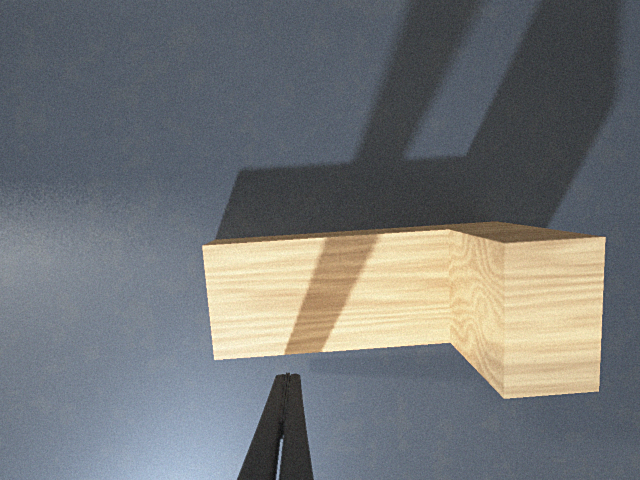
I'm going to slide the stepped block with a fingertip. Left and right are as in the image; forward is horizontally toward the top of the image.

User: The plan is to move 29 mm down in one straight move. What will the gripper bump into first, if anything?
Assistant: The table

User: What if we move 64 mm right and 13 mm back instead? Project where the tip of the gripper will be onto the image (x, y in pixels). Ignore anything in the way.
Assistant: (451, 408)

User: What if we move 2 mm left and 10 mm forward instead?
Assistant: (283, 355)
